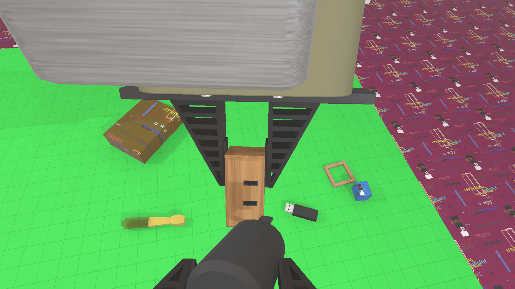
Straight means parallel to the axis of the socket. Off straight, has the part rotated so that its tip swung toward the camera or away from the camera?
Away from the camera
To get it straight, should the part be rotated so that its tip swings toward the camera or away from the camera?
Toward the camera
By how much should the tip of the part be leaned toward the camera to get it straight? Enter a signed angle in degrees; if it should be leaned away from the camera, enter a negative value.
11°
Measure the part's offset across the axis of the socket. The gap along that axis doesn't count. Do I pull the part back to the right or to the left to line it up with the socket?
left
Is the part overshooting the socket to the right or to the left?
right
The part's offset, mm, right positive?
11.1 mm
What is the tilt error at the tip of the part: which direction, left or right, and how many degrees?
Right, 13°
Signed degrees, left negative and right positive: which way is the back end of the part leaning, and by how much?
-13°
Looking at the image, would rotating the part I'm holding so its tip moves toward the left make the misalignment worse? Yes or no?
No
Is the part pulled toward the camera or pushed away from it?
pushed
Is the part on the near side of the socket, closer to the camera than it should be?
No
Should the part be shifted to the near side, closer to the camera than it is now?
Yes
